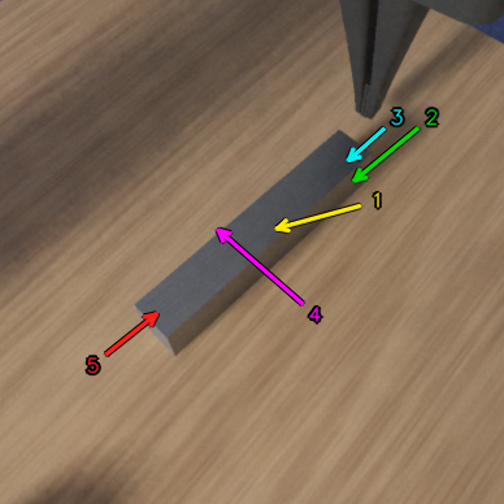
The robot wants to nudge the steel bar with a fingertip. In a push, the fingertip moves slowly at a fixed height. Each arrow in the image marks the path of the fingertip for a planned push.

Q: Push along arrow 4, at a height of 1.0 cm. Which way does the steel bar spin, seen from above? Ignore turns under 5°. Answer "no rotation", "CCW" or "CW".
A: CW
